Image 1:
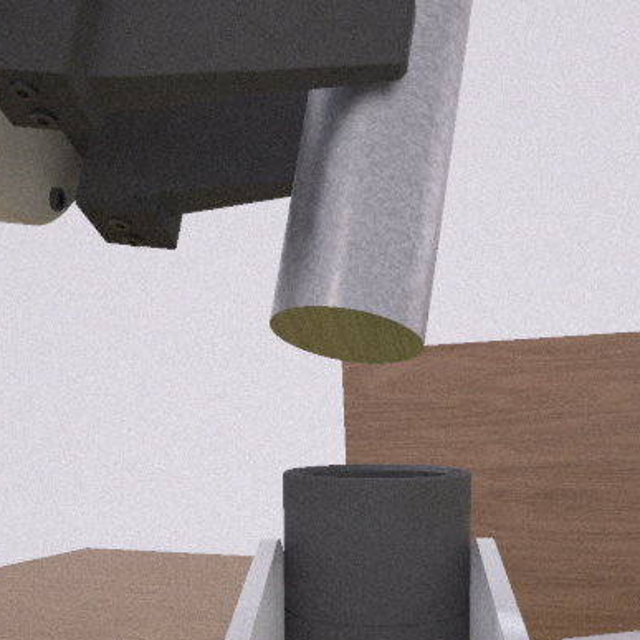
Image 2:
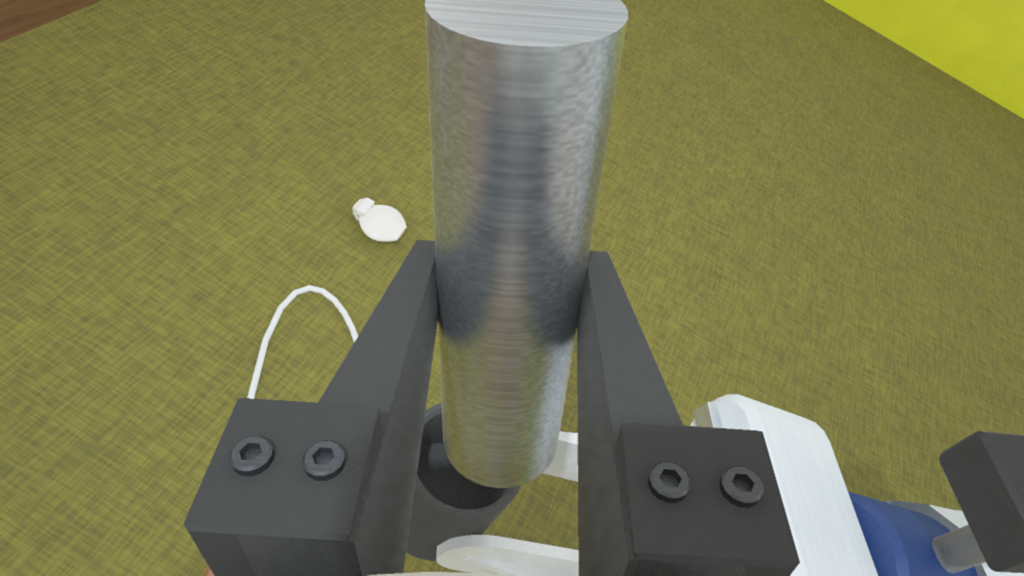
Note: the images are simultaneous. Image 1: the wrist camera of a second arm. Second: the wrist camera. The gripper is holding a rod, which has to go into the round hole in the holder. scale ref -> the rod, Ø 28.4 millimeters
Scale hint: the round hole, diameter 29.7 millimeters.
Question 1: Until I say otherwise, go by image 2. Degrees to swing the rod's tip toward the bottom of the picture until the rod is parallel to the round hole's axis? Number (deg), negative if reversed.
-8
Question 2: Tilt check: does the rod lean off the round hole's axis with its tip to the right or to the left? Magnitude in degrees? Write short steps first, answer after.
Tip at (500, 436)
50 mm back along its center line: (509, 288)
If it were straight, that would be at (583, 322)
The difference has a component of 69.1 px to the left
At about 4.91 px/mm, that's 69.1 / 4.91 = 14.1 mm
Its tail end leans asin(14.1 / 50) = 16° that way, so its tip points to the right
Answer: right, 16 degrees
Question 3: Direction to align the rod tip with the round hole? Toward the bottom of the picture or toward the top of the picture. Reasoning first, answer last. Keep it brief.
Tip at (500, 436), round hole at (466, 455)
Gap along the axis ≈ 24.5 mm
Pushed straight in, it lands at (472, 475)
Its miss has a component of 18.5 px toward the bottom of the picture
Scale that way ≈ 3.41 px/mm
Offset = 18.5 / 3.41 = 5.4 mm
Answer: up
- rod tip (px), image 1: (346, 336)
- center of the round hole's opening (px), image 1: (377, 470)
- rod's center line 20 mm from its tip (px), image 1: (362, 234)
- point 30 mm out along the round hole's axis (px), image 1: (377, 307)
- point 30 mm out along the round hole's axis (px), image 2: (500, 405)
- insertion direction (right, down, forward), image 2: [-0.33, 0.60, 0.73]
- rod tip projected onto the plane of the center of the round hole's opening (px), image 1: (347, 471)
